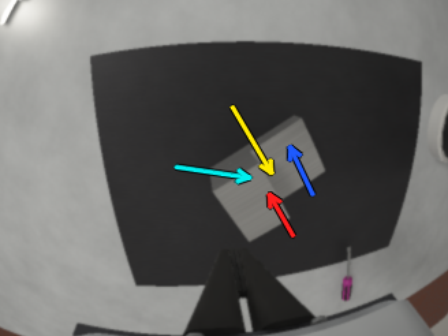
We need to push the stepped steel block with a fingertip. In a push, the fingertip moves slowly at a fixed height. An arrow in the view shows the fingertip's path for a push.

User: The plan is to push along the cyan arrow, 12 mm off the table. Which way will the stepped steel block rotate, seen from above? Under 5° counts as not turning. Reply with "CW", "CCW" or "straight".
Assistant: straight
